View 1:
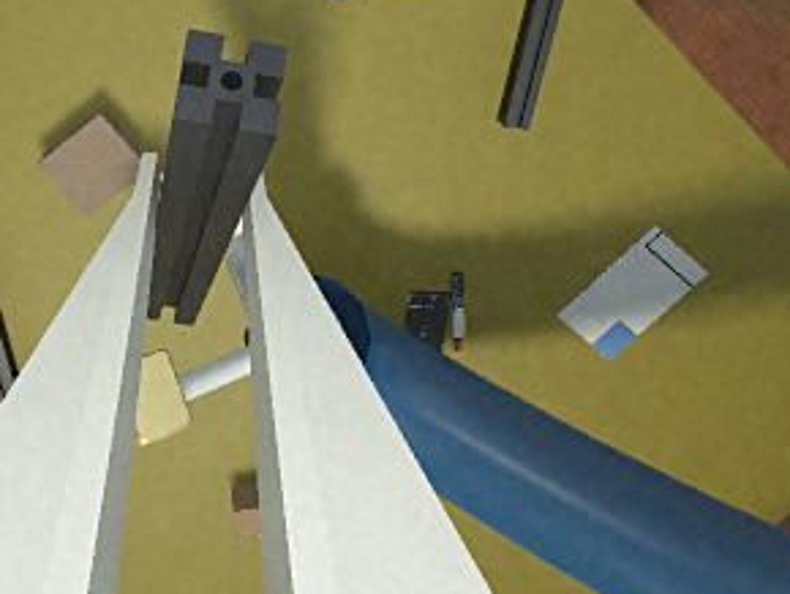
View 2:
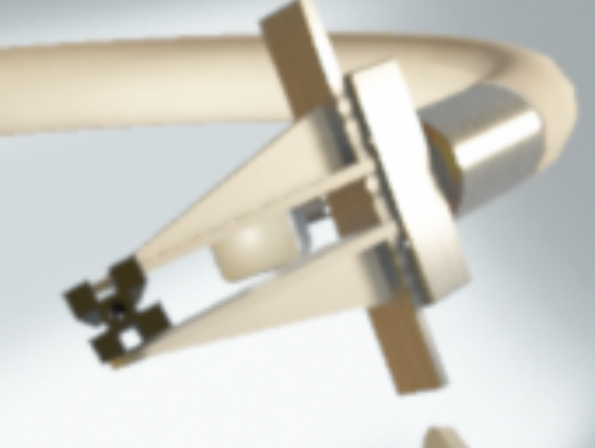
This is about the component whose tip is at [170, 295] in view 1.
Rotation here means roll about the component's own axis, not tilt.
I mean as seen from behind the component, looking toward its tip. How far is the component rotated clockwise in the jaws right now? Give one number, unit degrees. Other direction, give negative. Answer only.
+7

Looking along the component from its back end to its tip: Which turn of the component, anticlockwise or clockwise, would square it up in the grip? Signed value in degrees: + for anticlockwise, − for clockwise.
+7
